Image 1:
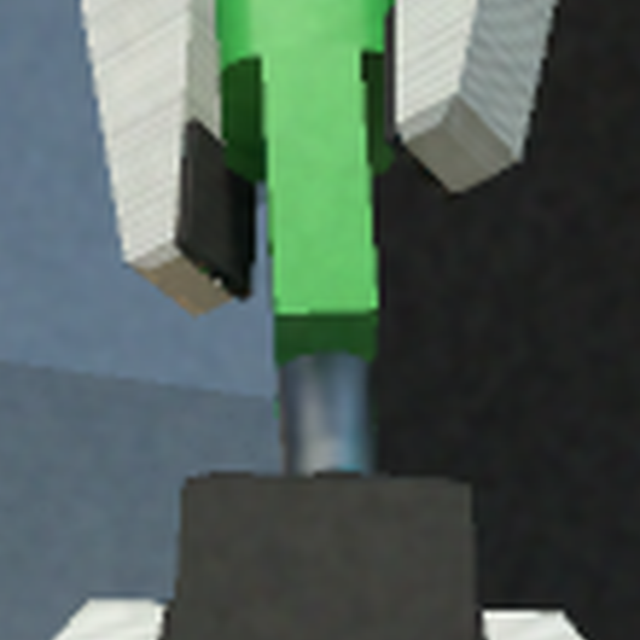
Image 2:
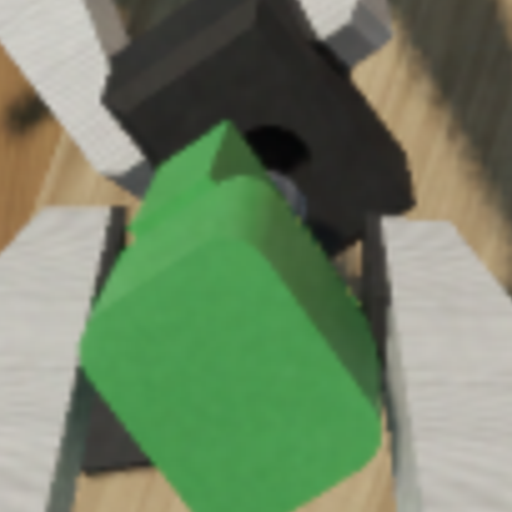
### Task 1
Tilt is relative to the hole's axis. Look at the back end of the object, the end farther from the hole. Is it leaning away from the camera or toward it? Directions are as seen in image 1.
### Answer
Toward it
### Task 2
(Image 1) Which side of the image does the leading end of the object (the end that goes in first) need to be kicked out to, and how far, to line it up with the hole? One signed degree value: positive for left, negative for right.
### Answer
5°
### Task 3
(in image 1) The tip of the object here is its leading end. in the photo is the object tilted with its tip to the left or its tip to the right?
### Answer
right
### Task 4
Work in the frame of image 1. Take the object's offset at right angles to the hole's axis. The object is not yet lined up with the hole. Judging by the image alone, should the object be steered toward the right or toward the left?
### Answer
Toward the left
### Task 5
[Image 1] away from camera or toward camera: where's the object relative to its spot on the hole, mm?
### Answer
away from camera, 0.9 mm
